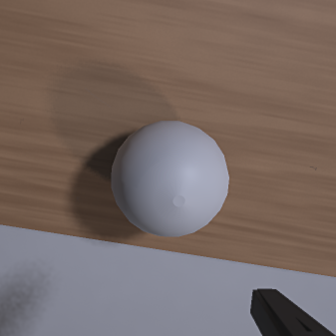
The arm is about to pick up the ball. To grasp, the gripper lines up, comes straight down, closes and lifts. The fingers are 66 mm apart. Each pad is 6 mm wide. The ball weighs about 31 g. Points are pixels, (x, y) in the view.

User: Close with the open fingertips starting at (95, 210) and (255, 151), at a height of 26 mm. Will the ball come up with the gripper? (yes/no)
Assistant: yes
